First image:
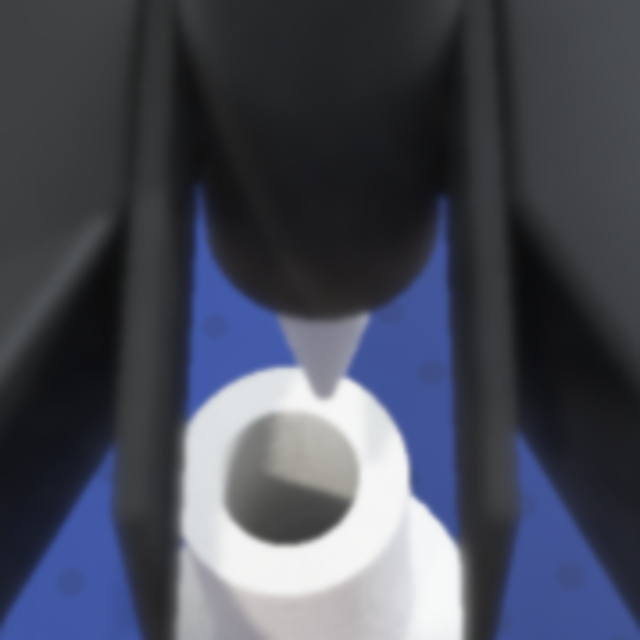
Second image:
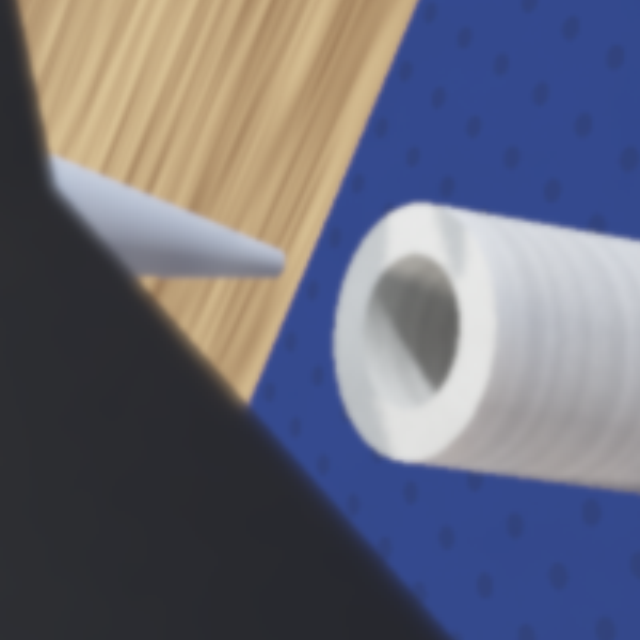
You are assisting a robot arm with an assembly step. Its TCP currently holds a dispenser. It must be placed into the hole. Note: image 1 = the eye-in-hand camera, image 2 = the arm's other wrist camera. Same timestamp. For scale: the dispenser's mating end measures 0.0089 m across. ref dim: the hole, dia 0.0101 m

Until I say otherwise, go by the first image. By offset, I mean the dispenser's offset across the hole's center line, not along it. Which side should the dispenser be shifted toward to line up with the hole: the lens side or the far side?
the lens side
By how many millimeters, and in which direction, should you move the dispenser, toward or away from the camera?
0.7 mm toward the camera
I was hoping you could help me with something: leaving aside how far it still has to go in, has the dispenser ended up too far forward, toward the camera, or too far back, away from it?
back
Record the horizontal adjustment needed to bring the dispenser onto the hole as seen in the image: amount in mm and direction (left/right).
3.3 mm left
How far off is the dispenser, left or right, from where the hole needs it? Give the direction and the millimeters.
3.3 mm right
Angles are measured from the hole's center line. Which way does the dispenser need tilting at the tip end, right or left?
Right
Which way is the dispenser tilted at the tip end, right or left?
Left
